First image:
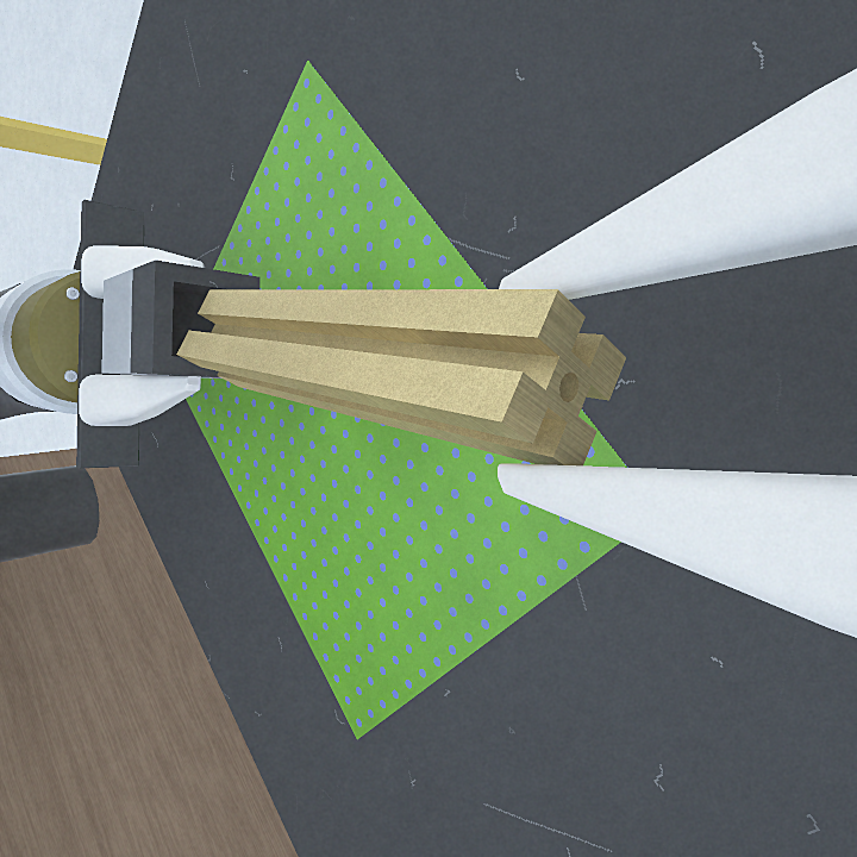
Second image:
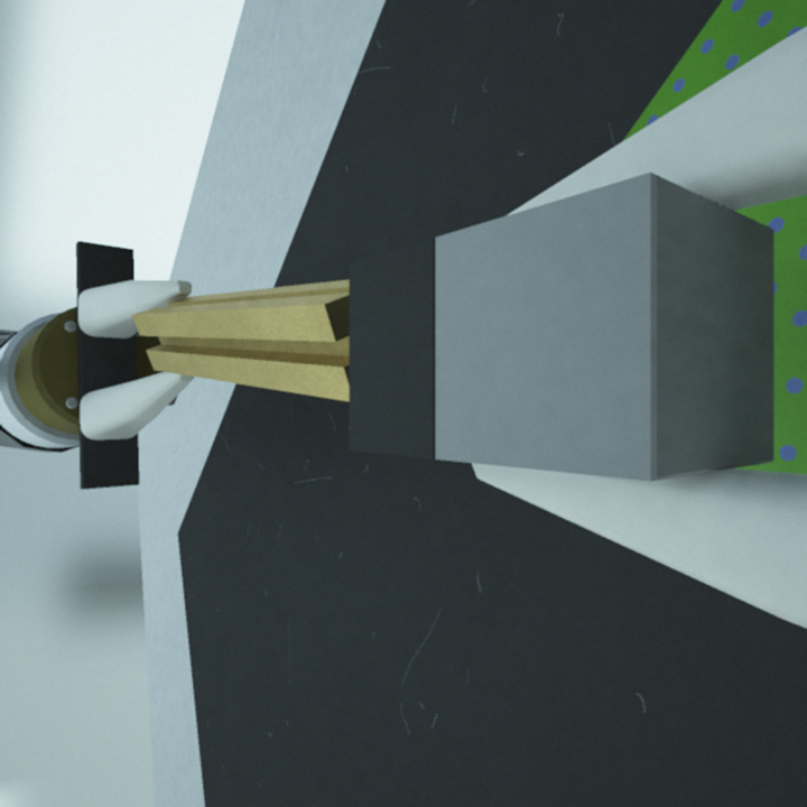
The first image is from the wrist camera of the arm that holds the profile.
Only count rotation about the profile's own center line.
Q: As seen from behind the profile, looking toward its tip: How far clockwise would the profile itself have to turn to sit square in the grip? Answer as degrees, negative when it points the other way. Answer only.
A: -23.5
